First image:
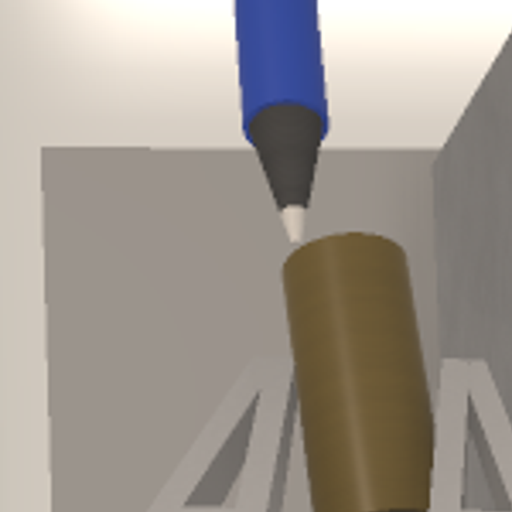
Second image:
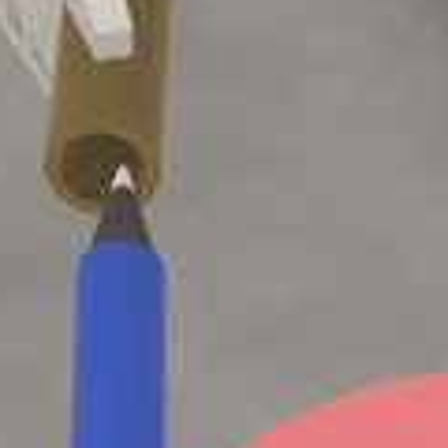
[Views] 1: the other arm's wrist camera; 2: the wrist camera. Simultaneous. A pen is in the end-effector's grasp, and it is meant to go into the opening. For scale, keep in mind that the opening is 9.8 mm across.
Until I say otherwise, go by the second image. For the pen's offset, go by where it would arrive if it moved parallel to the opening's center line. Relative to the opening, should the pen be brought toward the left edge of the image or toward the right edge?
It should be brought toward the left edge.
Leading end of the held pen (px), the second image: [123, 170]
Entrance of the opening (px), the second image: [102, 169]
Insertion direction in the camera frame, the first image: [0.17, 0.89, -0.42]
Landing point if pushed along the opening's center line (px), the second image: [125, 136]

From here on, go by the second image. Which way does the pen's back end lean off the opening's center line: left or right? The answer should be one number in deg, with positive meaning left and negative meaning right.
-3
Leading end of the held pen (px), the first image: [296, 243]
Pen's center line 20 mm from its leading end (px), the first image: [283, 93]

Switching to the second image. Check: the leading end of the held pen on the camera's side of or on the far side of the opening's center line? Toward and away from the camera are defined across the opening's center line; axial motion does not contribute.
Camera's side

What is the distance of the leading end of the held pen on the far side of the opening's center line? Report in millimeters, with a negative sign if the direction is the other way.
-4.8
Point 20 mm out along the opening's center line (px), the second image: [91, 296]

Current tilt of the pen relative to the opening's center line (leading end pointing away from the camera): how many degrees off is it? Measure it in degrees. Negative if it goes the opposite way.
-2
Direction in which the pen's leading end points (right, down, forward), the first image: [0.13, 0.88, -0.46]
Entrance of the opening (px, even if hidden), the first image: [344, 268]
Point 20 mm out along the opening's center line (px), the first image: [321, 110]
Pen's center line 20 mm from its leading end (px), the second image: [120, 307]
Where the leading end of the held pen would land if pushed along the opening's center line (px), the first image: [302, 287]
